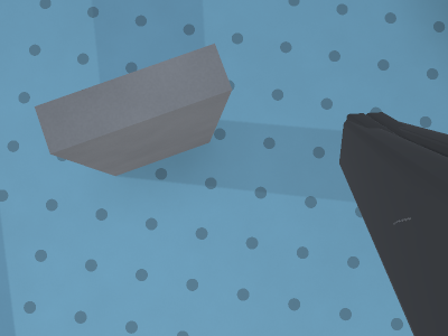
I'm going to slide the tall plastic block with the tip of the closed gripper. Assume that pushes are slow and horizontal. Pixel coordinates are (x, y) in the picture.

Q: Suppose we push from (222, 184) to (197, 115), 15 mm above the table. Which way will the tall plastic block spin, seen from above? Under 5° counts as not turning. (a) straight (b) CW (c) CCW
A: c
